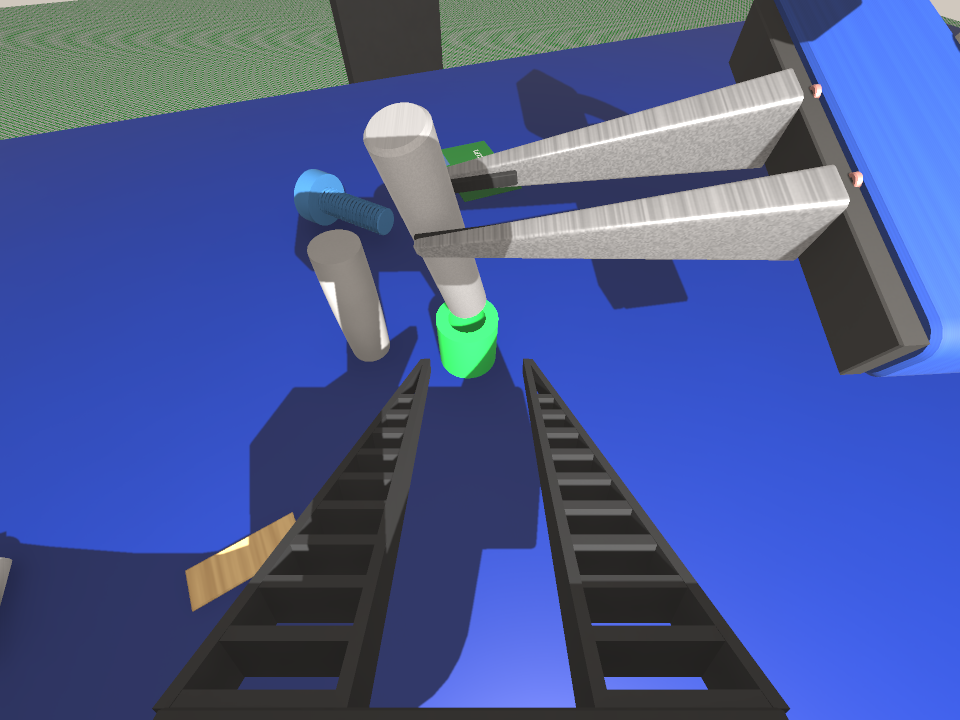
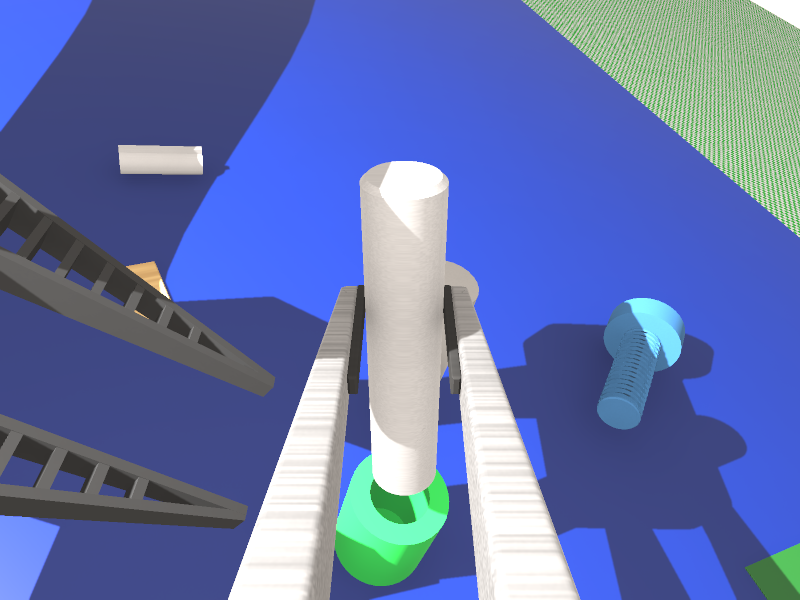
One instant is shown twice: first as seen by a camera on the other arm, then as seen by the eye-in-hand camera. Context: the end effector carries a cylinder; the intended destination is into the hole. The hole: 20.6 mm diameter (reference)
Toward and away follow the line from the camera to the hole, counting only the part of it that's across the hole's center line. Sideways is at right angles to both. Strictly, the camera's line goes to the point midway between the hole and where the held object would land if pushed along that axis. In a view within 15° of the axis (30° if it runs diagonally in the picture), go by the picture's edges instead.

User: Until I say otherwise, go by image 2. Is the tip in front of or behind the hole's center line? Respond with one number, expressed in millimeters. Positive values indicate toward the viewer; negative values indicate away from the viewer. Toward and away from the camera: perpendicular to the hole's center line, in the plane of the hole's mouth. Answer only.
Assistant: +1.2
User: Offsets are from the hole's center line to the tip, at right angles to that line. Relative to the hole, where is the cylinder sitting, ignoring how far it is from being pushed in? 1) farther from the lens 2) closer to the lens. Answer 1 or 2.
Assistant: 2
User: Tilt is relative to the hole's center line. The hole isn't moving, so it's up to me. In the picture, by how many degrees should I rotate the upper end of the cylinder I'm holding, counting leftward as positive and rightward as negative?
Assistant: -16.2°
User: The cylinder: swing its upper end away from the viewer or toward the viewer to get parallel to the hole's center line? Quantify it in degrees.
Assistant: 4.6 degrees toward
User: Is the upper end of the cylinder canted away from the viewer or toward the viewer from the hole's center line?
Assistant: away
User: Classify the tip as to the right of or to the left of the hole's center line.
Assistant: left
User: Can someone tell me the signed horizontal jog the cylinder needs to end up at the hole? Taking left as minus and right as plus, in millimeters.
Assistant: +1.9 mm
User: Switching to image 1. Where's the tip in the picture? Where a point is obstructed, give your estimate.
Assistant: (467, 301)
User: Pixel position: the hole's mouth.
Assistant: (467, 317)
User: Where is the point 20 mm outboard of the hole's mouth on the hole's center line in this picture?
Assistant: (466, 292)
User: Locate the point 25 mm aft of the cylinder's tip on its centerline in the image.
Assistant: (456, 275)
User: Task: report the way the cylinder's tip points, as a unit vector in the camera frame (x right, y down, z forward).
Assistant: [0.17, 0.35, 0.92]
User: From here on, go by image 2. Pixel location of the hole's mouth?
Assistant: (400, 494)
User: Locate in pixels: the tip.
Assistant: (404, 471)
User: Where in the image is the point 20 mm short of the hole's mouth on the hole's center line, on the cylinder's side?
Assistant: (414, 464)
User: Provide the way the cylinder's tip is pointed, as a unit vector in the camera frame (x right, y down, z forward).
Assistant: [0.00, 0.83, 0.56]
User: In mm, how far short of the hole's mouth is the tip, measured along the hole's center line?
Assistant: 15.3 mm
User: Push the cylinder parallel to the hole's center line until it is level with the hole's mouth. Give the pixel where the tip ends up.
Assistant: (393, 494)
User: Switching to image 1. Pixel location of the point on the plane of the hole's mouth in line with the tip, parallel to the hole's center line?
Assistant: (467, 321)
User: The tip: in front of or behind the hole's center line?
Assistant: in front
